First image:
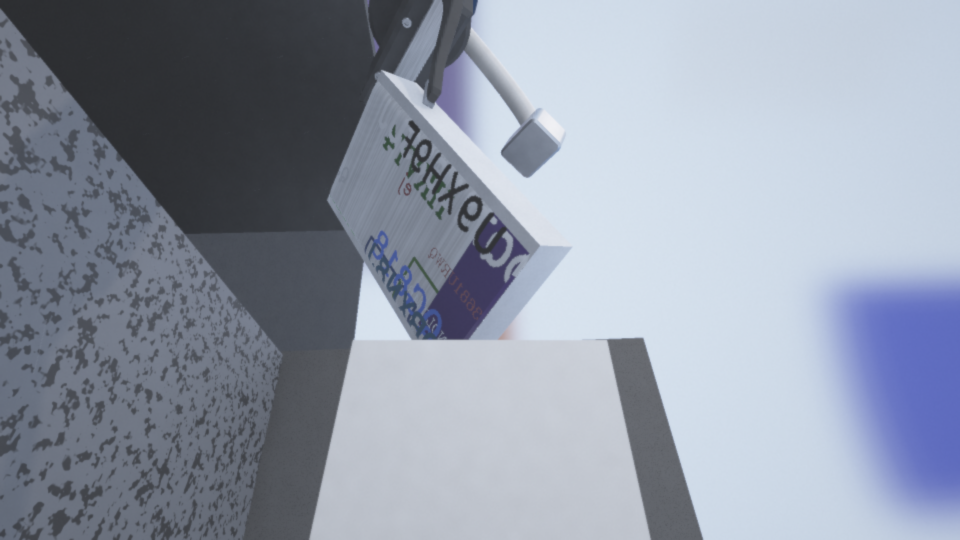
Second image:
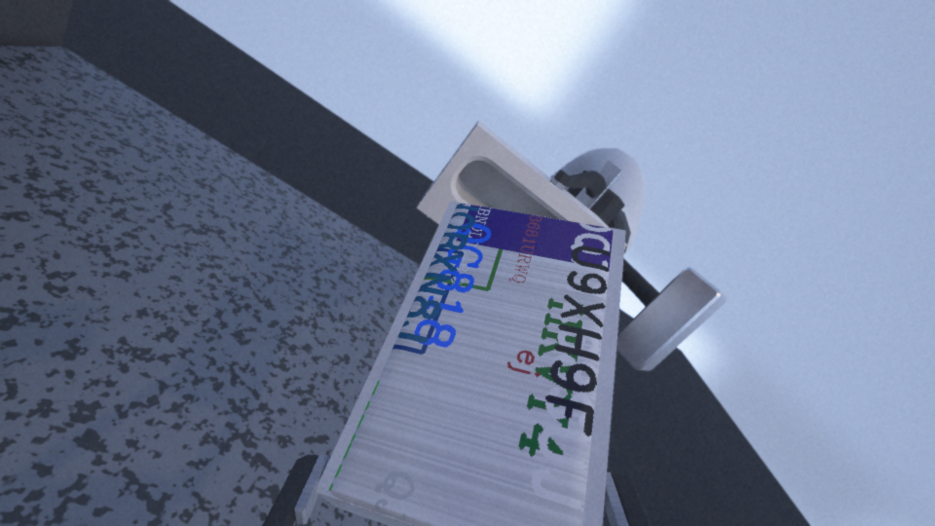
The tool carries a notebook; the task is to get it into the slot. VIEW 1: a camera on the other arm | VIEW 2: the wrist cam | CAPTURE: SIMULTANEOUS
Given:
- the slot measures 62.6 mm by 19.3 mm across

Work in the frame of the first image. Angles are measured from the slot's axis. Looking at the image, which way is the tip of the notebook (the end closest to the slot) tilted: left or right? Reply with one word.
right
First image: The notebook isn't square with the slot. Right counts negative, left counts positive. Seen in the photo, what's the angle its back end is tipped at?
32°
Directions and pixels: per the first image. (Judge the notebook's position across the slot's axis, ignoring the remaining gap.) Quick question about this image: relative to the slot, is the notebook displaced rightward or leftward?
It's displaced rightward.
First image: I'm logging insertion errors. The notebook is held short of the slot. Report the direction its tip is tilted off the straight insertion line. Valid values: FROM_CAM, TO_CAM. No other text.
FROM_CAM
